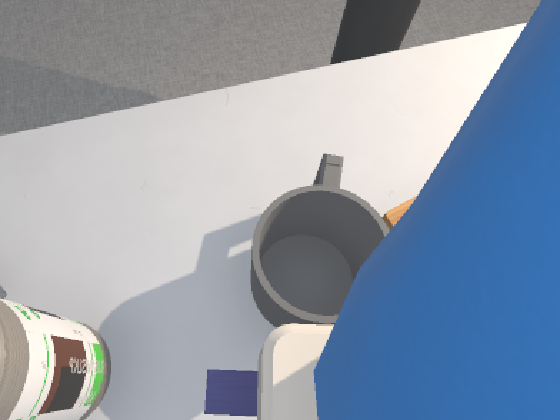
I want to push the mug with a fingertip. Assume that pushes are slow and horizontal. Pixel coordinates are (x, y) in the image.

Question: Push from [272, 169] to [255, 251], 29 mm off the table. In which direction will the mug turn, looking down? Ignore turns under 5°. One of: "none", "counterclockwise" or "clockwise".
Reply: counterclockwise
